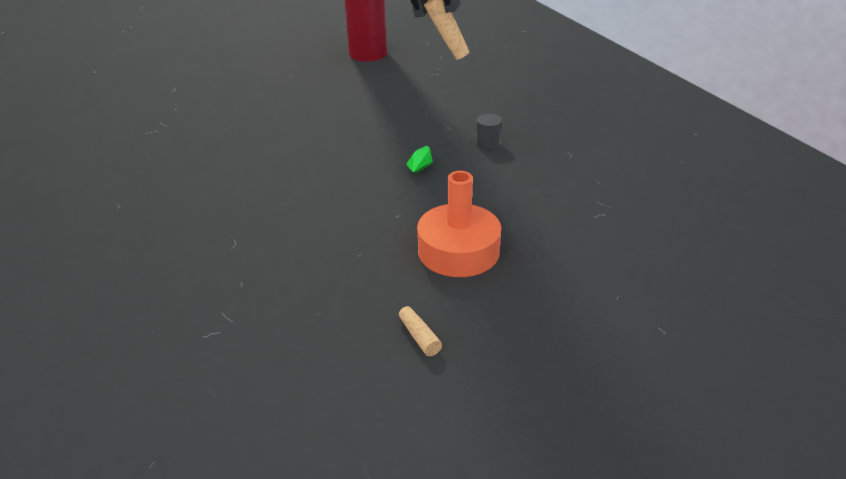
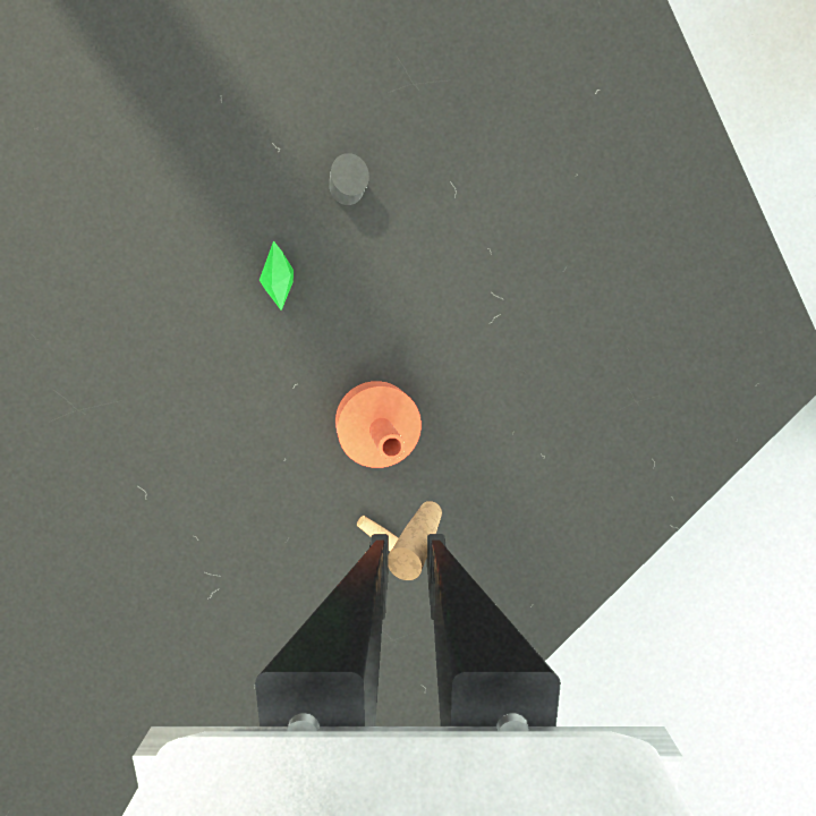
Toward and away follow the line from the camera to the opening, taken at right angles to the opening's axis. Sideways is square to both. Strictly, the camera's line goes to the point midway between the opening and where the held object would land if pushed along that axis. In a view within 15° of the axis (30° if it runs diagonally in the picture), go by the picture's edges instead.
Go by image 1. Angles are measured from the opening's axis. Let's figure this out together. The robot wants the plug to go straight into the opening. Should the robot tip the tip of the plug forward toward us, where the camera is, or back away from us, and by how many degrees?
Back away from us, 8 degrees.
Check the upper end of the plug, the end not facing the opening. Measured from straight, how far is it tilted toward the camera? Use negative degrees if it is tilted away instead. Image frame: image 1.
-8°
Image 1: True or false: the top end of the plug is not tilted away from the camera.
False
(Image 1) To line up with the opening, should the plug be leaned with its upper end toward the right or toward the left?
Its upper end should be leaned toward the right.
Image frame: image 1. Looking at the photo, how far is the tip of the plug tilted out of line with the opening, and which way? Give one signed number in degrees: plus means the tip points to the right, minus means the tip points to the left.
29°
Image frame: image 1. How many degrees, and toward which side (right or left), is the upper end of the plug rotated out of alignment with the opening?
29° to the left
